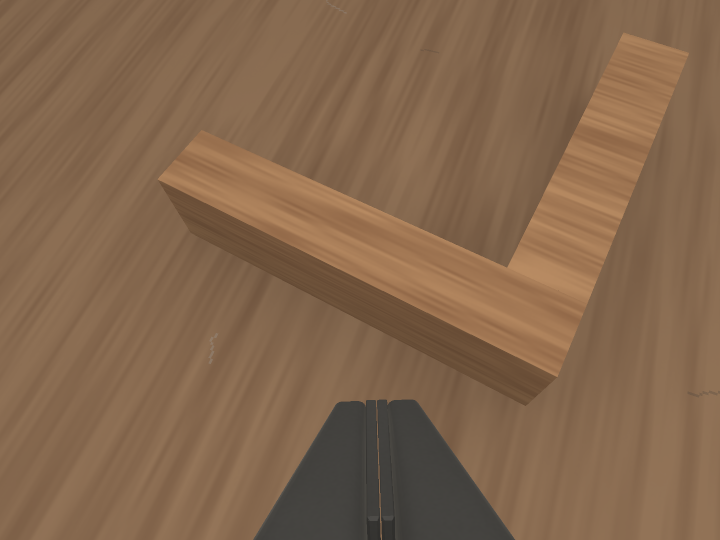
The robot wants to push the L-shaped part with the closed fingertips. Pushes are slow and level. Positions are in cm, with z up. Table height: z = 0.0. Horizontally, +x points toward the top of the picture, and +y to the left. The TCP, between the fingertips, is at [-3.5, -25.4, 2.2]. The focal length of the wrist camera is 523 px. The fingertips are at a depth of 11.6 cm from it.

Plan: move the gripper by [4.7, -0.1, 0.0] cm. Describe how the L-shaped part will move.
It slides, and turns clockwise by about 10° (seen from above).

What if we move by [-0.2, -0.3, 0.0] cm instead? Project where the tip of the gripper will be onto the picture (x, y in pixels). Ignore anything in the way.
[392, 429]

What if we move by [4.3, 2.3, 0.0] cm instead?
[285, 251]

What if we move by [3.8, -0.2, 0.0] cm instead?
[383, 266]

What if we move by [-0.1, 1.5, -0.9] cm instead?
[315, 432]

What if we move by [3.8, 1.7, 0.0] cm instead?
[306, 268]

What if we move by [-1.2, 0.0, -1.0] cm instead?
[378, 480]

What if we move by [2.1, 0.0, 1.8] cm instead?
[375, 299]
